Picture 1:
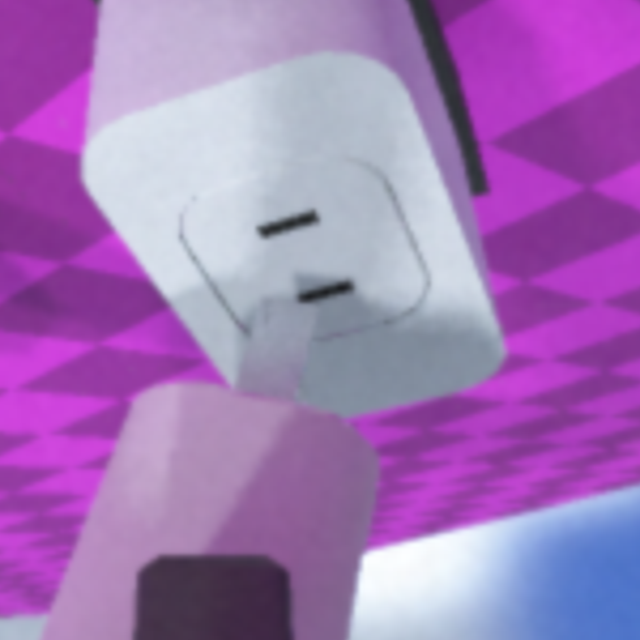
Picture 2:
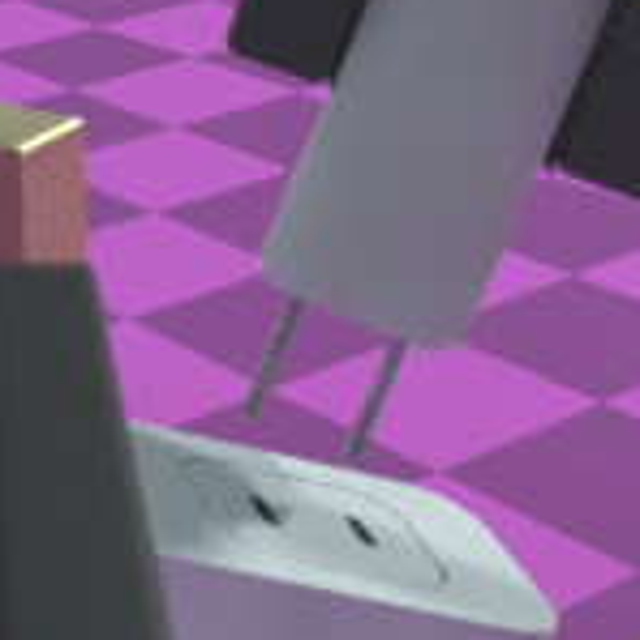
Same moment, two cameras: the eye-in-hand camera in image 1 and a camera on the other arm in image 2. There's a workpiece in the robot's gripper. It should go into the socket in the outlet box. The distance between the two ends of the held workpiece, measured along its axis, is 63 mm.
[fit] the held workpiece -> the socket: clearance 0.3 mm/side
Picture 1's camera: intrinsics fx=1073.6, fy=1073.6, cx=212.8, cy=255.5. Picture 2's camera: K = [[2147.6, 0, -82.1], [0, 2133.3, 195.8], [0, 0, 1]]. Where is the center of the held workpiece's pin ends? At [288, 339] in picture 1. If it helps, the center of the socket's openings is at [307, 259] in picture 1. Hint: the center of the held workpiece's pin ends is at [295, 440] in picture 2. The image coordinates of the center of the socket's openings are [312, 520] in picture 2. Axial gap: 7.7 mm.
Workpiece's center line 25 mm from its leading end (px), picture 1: [234, 529]
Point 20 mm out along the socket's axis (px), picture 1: [319, 405]
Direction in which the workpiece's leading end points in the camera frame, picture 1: [0.26, -0.69, 0.67]
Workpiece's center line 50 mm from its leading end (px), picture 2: [466, 47]
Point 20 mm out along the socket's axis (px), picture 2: [376, 369]
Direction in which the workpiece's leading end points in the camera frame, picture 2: [-0.39, 0.92, 0.03]
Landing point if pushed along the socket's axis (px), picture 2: [272, 497]
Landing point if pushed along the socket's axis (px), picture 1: [285, 288]
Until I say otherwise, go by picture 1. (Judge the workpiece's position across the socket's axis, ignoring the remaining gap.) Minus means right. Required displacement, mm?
-2.8 mm
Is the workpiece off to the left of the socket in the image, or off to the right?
It's off to the left.
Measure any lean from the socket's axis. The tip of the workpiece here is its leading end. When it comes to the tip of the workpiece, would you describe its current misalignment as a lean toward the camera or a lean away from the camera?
Away
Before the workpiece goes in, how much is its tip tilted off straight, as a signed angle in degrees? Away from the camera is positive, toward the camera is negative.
+4°
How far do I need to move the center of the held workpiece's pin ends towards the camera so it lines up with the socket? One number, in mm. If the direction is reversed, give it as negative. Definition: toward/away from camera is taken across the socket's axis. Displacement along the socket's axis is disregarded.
4.8
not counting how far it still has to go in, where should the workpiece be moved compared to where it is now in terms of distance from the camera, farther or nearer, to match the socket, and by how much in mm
nearer, 4.8 mm
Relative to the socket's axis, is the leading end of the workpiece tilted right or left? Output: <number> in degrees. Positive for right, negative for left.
15
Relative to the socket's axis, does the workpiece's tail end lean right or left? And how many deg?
Left, 15°
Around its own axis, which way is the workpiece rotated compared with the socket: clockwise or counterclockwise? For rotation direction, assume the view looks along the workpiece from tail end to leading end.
Clockwise
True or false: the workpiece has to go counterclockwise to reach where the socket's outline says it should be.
True.
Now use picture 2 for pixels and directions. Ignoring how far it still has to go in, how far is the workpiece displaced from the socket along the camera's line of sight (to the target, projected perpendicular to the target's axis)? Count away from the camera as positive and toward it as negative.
+1.9 mm
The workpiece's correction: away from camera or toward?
Toward the camera.
